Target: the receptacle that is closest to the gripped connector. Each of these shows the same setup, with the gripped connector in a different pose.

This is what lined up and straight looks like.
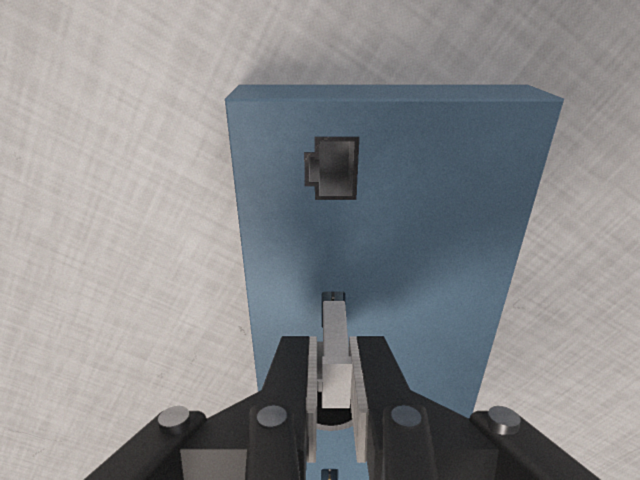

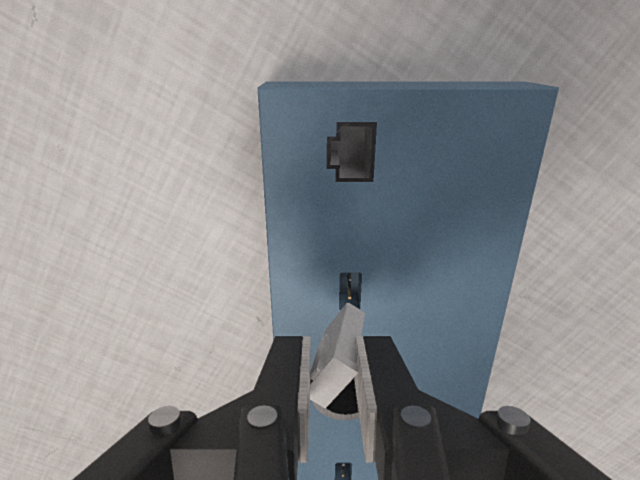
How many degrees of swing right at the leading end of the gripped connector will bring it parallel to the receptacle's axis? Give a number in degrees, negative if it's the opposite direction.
-12
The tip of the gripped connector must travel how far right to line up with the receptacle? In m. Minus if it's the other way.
+0.0024
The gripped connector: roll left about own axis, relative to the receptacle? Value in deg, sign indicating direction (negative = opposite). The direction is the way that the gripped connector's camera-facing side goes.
-30
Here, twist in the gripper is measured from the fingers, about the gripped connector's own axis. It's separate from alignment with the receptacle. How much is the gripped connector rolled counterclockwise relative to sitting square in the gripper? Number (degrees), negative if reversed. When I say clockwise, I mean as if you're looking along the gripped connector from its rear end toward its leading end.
-30
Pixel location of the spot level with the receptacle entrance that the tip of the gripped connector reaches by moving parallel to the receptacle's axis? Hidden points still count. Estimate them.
(342, 298)
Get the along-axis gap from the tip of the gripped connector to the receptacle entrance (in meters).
0.0108

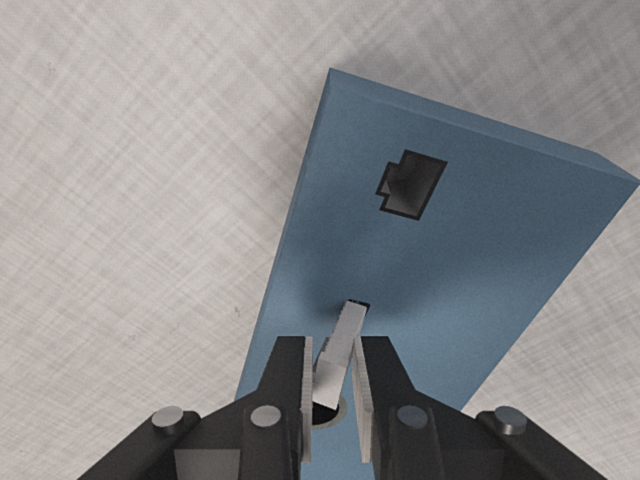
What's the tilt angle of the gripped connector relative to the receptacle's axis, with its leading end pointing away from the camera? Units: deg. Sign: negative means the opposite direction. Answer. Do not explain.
+5
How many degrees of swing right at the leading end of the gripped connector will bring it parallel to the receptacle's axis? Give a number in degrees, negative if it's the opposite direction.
-17
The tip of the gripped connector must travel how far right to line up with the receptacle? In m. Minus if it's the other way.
-0.0001
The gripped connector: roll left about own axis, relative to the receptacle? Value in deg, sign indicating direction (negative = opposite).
+9
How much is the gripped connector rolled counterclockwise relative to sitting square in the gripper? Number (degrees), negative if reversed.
-8
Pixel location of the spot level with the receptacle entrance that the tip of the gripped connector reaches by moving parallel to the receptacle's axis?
(352, 318)
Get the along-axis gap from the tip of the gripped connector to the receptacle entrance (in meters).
0.0010

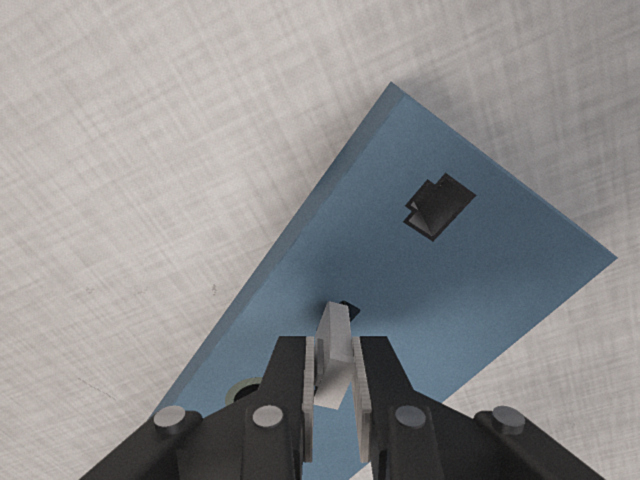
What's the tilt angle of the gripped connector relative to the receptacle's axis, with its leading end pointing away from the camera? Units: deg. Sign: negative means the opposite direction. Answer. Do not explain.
+3
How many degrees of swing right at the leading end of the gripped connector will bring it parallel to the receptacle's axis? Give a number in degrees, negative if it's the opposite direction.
0
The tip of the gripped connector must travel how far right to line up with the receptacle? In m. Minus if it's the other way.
+0.0018
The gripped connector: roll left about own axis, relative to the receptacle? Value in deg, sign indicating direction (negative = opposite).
+17
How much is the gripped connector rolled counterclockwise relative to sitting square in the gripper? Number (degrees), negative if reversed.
-17
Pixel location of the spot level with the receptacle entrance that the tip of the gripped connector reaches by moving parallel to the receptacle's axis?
(330, 316)
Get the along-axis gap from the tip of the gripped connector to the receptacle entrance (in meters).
0.0018

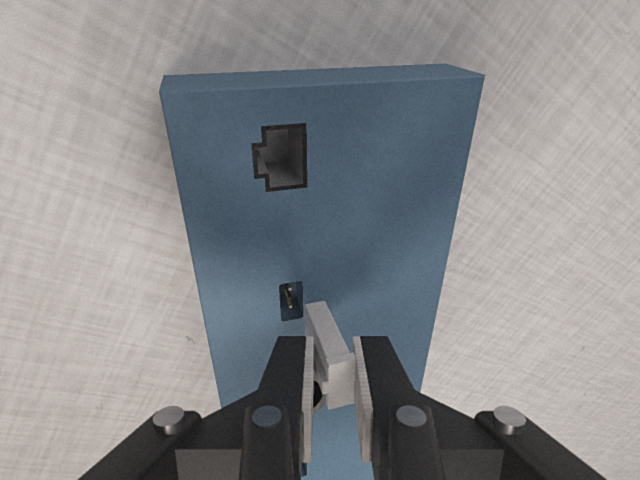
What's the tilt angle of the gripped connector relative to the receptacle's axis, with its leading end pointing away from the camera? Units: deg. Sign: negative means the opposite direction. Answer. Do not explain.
+2
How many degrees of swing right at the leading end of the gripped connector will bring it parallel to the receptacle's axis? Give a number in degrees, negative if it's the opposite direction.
+1
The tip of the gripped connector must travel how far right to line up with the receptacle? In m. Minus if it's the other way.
-0.0040
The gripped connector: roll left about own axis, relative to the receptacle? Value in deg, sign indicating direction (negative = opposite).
0
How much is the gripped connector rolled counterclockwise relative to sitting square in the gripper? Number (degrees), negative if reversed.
0
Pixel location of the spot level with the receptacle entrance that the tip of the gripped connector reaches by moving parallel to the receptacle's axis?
(309, 306)
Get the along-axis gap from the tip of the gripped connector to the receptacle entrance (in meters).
0.0055
